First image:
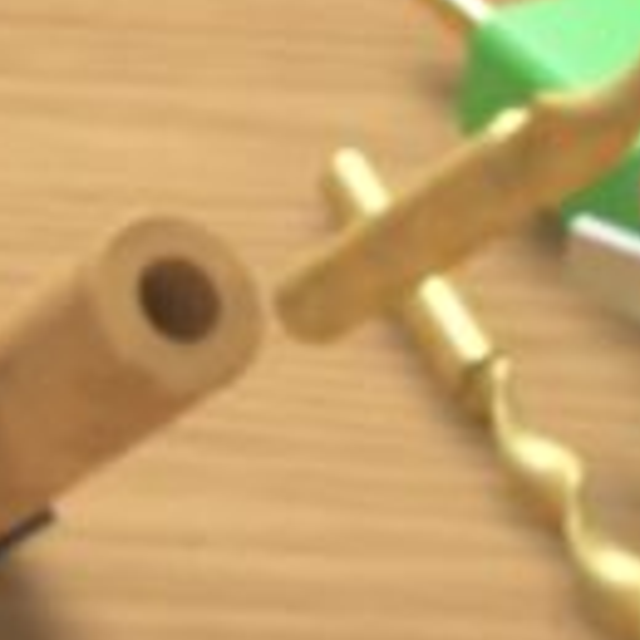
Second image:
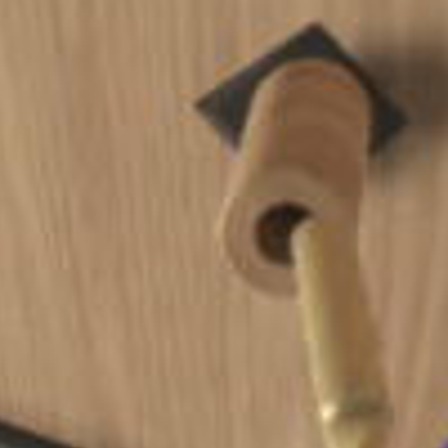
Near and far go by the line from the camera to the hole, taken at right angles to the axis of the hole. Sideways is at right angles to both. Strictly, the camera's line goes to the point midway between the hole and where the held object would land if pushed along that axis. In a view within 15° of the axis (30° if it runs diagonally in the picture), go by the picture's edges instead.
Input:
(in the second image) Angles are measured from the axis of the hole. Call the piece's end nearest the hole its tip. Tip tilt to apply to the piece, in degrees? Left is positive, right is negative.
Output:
-9°

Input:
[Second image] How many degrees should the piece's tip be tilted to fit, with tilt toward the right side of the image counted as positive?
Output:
9°

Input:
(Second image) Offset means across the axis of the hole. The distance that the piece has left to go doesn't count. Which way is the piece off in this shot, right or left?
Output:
It's off to the right.

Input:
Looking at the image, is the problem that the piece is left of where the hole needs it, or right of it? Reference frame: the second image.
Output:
It's right of it.

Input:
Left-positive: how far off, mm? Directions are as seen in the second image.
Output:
-3.3 mm

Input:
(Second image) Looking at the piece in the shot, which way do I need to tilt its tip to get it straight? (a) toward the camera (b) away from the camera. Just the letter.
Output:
b

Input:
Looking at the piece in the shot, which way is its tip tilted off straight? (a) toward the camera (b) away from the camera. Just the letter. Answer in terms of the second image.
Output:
a

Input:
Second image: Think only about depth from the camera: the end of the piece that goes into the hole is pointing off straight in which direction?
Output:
Toward the camera

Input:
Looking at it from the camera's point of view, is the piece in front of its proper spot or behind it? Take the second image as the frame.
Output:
front

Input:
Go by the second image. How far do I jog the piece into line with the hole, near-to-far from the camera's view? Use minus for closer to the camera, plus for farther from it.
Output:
+4.2 mm

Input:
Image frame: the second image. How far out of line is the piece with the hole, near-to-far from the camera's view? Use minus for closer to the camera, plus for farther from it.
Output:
-4.2 mm
